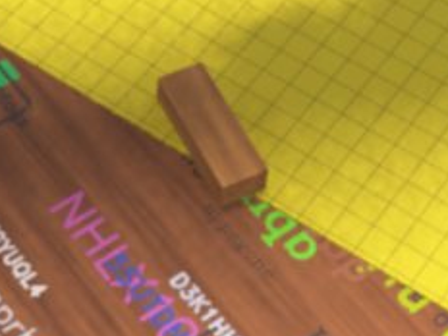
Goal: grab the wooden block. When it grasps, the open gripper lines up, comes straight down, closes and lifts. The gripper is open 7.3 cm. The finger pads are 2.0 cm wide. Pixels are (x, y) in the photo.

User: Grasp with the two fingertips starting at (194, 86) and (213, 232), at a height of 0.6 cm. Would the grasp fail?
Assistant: Yes.
